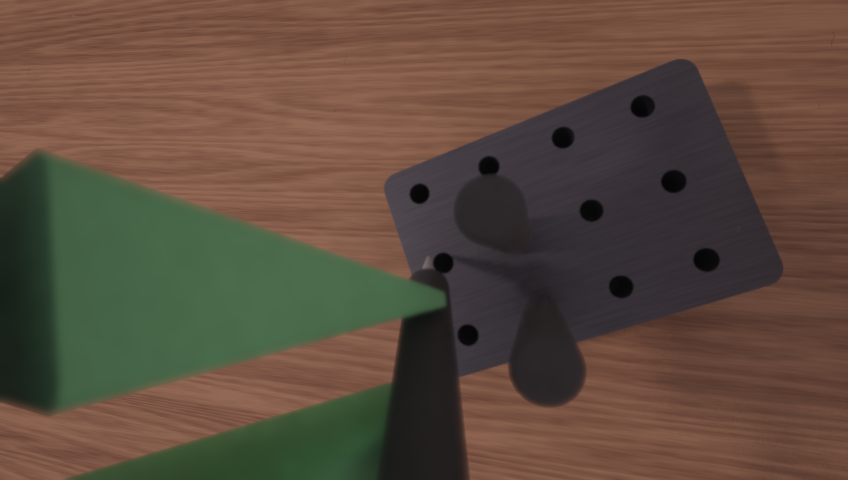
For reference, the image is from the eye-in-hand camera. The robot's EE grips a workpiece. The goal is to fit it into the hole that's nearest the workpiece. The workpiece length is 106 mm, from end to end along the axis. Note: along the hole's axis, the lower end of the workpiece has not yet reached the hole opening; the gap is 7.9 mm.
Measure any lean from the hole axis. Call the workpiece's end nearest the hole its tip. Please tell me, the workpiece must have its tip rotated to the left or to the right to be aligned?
To the right.

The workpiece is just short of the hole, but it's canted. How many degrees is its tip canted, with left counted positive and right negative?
+12°

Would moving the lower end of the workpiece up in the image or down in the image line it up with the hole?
down

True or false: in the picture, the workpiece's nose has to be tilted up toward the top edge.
False

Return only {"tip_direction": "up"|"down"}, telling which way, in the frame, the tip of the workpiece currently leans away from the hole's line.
{"tip_direction": "up"}

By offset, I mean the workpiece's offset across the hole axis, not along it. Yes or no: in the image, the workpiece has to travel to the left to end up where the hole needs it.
No

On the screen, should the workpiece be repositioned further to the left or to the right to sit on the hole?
It should be repositioned further to the right.

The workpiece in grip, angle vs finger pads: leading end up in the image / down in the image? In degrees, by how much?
18° up
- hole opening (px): x=443, y=263
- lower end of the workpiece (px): x=428, y=258
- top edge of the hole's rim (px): x=443, y=252
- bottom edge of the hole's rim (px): x=443, y=273
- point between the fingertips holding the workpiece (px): x=426, y=342
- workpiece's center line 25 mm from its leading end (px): x=427, y=285
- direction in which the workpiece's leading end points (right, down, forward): [0.02, -0.24, 0.97]
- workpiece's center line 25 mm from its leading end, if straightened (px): x=406, y=257
